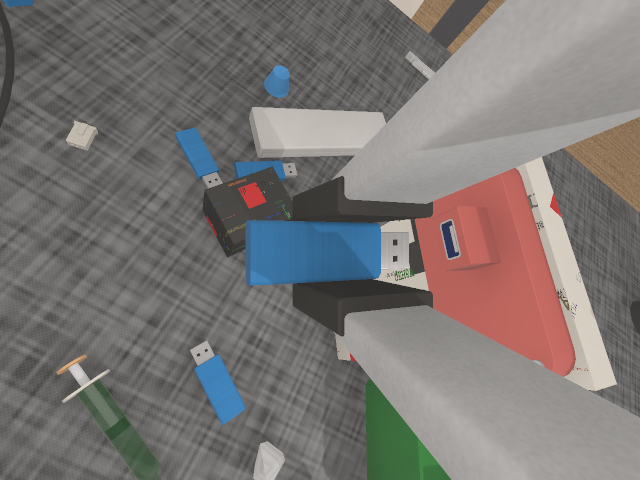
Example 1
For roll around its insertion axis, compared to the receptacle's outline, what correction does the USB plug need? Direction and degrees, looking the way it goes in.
Counterclockwise 16.5°
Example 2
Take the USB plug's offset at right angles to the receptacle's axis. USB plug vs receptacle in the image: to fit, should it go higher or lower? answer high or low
high
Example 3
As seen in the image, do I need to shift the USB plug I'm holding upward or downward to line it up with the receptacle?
upward
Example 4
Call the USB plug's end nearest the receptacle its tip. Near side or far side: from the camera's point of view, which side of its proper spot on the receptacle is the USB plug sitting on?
Far side
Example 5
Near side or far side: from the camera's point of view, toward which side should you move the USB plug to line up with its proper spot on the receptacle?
Near side
